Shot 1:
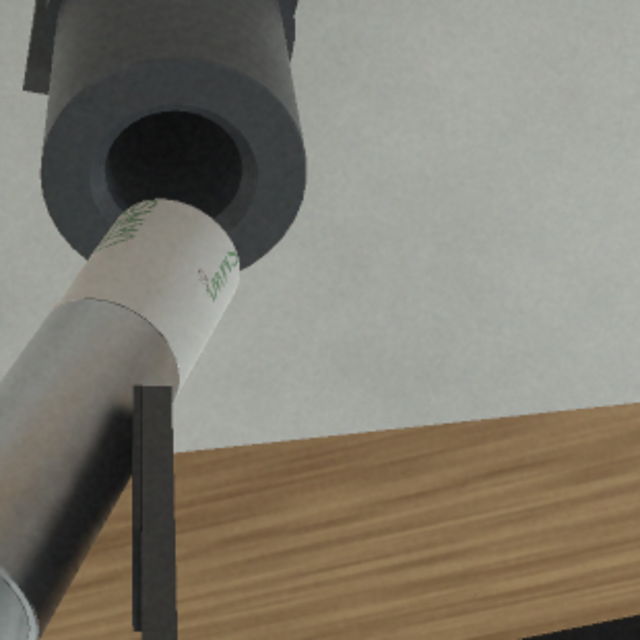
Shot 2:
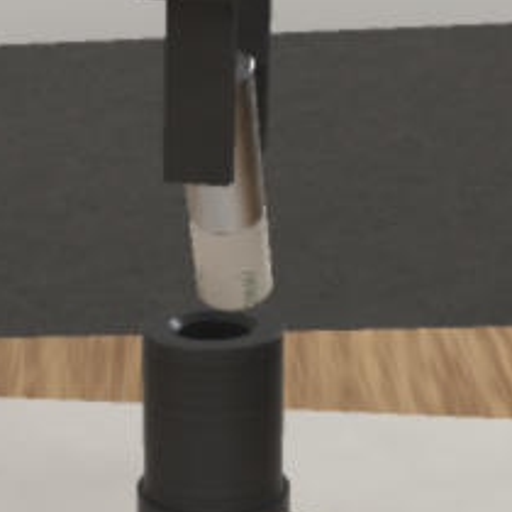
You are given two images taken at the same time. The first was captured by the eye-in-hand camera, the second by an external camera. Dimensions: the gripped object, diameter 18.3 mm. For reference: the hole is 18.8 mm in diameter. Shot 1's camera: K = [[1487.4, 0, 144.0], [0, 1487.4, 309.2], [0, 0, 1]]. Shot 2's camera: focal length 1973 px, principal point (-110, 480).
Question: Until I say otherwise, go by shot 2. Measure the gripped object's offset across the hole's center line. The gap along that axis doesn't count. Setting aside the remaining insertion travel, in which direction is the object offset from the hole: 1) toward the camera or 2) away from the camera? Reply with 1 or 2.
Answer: 1
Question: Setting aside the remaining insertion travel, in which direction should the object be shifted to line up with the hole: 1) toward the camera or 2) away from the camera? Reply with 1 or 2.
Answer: 2
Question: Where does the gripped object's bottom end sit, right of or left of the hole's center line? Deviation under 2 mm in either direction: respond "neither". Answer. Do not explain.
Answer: Right
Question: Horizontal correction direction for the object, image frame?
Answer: left
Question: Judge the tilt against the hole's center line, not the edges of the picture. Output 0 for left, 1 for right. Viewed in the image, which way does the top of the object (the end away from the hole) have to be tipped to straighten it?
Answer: 1
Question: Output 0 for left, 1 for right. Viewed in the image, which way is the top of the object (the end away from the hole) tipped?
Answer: 0
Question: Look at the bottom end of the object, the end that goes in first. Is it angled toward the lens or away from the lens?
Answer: away
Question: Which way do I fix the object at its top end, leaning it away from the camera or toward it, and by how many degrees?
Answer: Away from the camera, 20°
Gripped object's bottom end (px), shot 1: (174, 258)
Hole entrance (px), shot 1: (173, 179)
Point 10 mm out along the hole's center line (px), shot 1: (175, 218)
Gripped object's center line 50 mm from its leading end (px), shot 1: (16, 506)
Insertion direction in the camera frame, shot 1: [0.00, -0.58, 0.81]
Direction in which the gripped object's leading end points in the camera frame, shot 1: [0.35, -0.56, 0.75]
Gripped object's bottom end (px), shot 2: (235, 287)
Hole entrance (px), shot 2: (212, 325)
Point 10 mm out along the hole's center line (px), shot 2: (212, 287)
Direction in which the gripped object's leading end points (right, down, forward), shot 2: [0.20, 0.71, 0.67]
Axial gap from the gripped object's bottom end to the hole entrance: 10 mm
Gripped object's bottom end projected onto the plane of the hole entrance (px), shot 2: (234, 327)
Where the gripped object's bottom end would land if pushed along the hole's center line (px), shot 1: (173, 215)
